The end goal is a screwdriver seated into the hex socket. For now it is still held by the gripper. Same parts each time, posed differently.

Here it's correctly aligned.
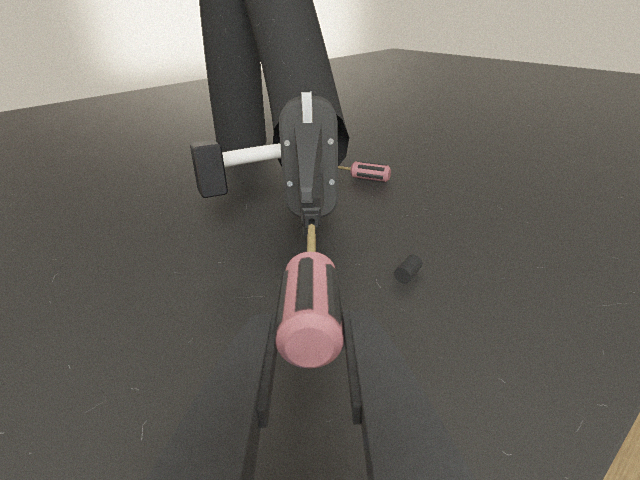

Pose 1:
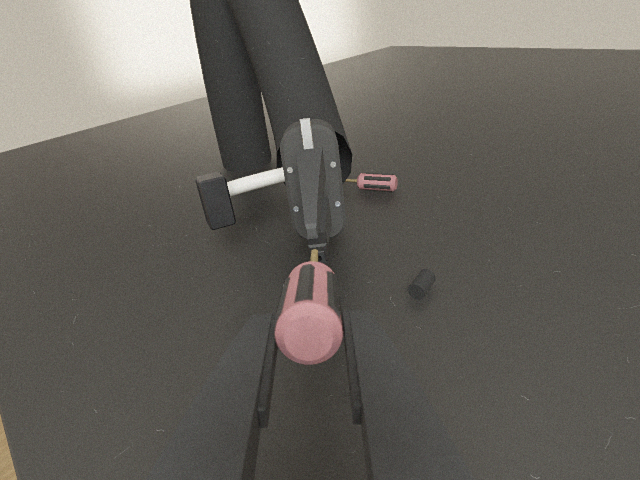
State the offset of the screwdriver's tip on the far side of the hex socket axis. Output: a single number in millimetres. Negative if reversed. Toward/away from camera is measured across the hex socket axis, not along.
-4.8

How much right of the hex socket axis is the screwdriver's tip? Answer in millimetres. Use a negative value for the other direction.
-2.0

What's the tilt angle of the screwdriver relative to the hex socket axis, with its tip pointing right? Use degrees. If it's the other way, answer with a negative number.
1
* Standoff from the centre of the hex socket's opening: 2.0 mm

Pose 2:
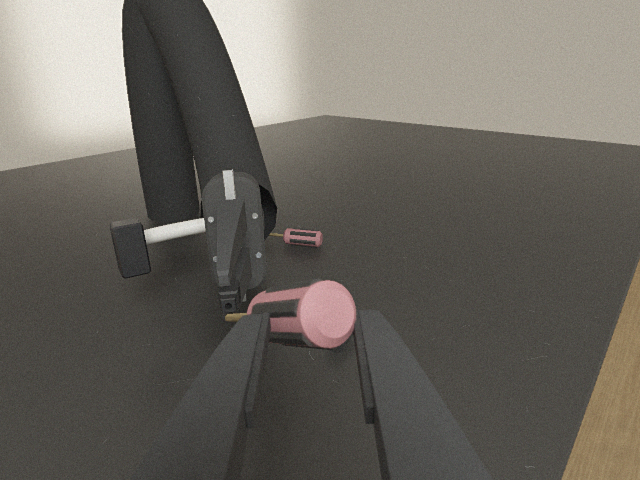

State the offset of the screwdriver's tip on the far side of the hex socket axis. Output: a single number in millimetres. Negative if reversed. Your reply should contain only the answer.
1.8

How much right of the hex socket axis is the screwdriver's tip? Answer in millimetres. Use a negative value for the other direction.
0.7

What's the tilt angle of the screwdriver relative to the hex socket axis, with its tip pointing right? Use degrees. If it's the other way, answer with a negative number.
-19
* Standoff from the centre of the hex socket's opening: 9.9 mm

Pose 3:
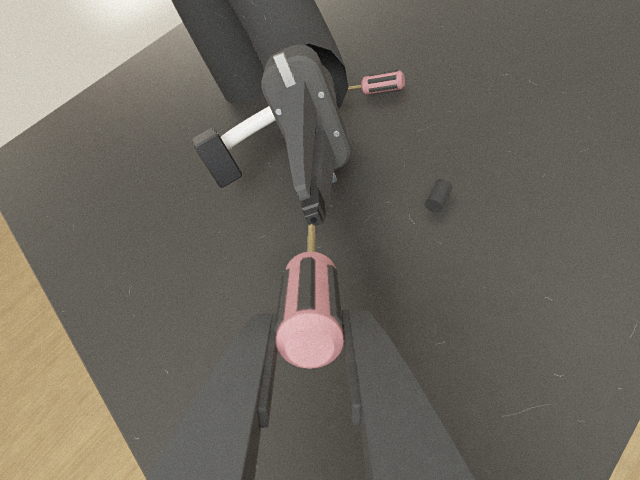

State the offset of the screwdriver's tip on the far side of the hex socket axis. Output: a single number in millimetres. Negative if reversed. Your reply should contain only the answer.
-3.0

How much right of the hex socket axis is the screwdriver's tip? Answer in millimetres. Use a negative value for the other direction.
-1.2

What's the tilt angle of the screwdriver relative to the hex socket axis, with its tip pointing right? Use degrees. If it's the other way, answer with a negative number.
1
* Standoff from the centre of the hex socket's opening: 10.6 mm

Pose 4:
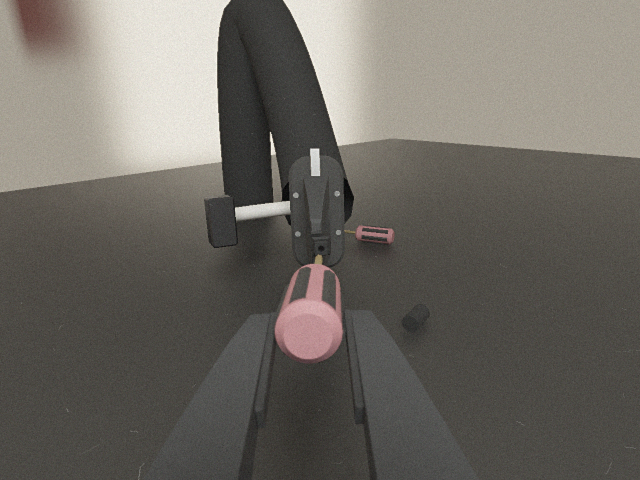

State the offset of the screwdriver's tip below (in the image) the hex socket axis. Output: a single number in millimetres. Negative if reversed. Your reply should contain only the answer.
2.3

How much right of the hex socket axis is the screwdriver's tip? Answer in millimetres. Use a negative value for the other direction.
-1.1

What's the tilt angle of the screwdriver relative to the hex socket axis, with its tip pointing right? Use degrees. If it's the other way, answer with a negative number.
2

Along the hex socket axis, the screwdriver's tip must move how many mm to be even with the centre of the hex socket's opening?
Can't tell exactly when looking along the axis: roughly 5 to 29 mm. A look from the side would help.

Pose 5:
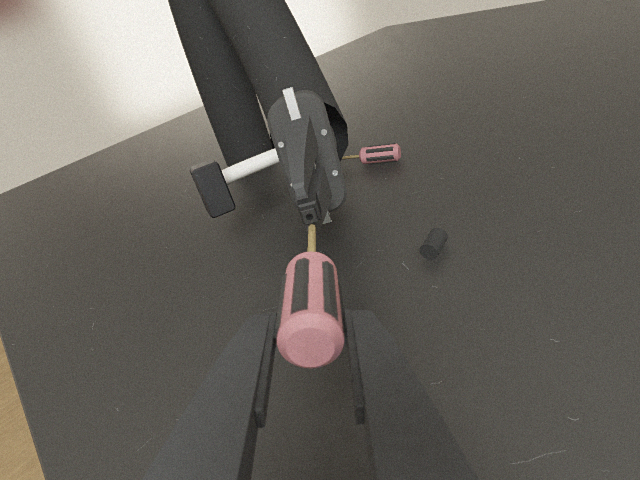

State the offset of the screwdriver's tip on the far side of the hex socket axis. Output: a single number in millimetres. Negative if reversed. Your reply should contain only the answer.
5.6

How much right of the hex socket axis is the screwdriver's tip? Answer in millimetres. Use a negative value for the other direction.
1.5

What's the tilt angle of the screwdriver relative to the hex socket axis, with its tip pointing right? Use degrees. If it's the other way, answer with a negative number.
0
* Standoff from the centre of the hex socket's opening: 0.2 mm

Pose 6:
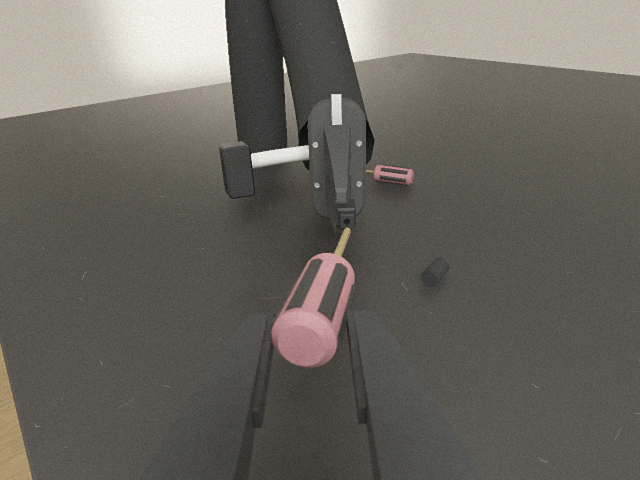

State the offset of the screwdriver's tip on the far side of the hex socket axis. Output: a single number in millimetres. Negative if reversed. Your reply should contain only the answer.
1.1

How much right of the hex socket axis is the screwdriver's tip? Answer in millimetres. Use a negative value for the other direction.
-0.2

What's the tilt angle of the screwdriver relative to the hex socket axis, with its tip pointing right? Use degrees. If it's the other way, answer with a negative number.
10
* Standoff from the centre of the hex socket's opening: 10.1 mm

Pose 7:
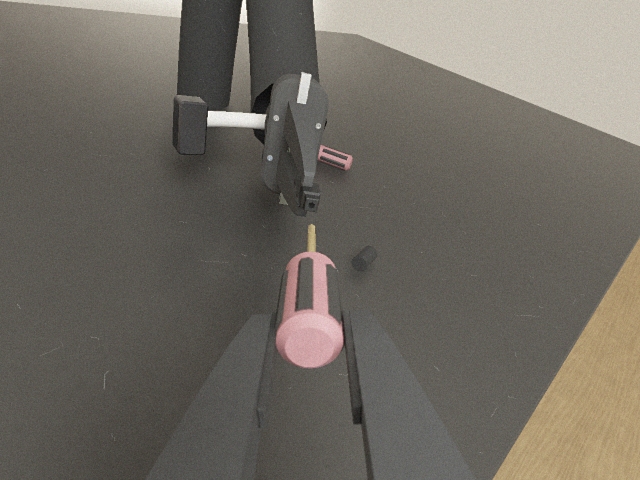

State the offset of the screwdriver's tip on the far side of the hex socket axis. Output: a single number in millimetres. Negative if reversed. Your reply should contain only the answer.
1.0

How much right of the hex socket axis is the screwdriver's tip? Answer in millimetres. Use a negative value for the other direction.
-2.5

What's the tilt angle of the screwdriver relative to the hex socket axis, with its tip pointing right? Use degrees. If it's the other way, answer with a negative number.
5
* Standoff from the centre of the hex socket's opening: 24.9 mm
